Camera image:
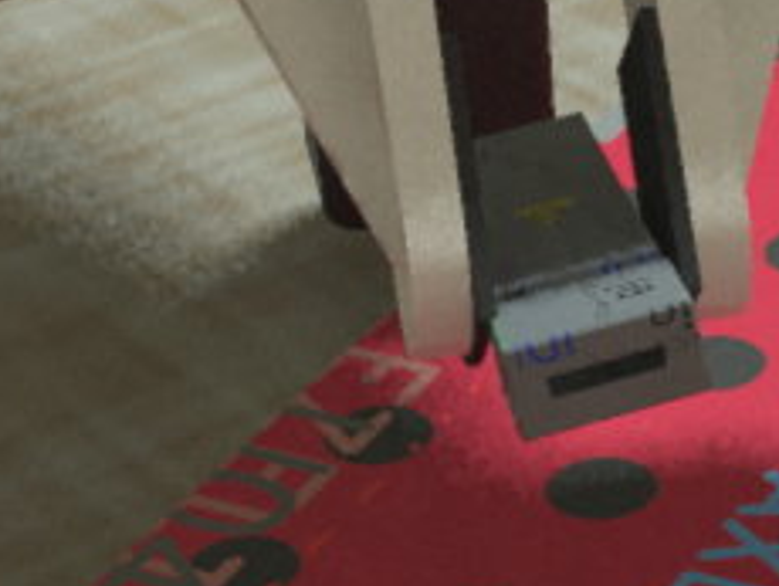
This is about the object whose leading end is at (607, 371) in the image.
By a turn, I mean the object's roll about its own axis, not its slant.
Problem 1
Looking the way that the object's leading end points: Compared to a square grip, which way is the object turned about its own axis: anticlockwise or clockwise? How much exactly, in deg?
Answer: Clockwise, 8 deg
